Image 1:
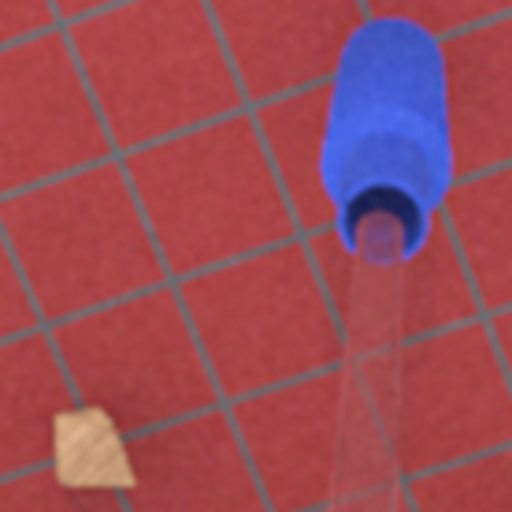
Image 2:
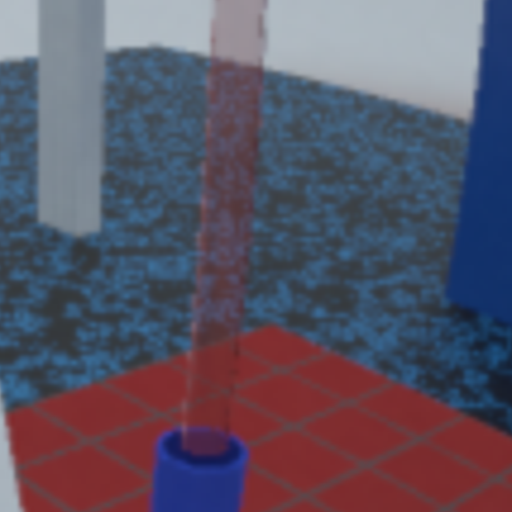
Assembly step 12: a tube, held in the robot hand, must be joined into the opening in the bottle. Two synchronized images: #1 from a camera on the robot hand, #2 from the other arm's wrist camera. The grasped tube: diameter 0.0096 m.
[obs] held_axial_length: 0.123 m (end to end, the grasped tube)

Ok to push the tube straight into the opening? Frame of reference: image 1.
Yes. It's lined up and straight, so push it straight in.

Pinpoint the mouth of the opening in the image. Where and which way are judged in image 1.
[383, 221]

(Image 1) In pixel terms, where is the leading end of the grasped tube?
[379, 233]

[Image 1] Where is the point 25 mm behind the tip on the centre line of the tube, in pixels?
[376, 283]

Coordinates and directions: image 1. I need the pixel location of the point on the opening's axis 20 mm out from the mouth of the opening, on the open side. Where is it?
[381, 260]

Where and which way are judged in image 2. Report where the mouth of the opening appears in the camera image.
[202, 447]

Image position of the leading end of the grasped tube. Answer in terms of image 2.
[204, 444]

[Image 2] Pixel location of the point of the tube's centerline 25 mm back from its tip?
[216, 333]

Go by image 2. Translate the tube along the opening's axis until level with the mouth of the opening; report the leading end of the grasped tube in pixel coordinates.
[203, 452]

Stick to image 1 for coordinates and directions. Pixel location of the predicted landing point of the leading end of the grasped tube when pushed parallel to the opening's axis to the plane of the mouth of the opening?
[380, 230]
